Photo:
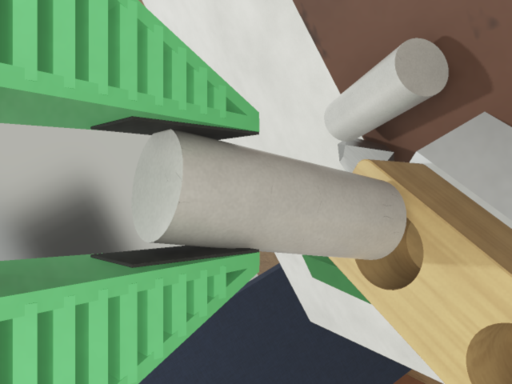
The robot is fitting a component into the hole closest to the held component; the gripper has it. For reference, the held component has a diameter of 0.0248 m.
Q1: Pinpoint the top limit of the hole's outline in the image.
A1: (380, 209)

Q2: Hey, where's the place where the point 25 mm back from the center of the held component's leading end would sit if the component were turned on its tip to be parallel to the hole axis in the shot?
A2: (317, 222)

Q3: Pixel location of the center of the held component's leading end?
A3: (371, 219)

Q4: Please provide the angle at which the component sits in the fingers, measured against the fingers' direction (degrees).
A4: 10

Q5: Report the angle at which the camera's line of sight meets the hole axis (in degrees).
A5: 34

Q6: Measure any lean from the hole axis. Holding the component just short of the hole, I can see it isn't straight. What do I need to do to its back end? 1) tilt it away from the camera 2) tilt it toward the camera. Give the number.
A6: 2

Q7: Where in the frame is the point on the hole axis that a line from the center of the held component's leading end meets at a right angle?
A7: (375, 251)

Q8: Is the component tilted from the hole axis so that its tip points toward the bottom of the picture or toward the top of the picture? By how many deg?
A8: 9 degrees down

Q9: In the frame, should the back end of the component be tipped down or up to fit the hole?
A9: down

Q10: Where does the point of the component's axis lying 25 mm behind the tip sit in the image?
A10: (312, 209)

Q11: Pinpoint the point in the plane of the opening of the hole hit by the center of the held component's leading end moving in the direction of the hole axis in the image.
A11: (382, 218)

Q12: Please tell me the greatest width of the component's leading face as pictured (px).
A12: 81

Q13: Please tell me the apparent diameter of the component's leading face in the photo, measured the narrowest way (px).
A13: 64

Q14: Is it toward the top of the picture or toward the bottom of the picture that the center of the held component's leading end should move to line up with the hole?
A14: Down

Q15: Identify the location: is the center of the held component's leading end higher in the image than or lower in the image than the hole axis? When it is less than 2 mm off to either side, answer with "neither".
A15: Higher

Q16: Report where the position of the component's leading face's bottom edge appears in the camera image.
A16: (373, 259)

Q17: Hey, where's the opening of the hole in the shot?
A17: (385, 249)

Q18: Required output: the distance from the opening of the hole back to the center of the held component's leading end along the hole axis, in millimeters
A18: 5.7
